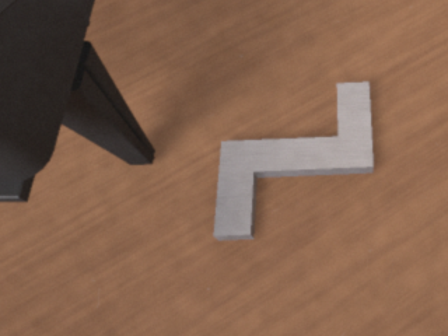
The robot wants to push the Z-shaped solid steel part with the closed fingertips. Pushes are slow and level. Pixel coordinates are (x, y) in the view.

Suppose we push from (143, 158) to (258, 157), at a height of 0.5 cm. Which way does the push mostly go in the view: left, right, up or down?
right

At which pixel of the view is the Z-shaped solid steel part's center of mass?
(297, 157)

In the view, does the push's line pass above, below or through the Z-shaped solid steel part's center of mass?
Through it

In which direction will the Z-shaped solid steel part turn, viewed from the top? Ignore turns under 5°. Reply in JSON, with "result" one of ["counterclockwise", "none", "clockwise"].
{"result": "none"}
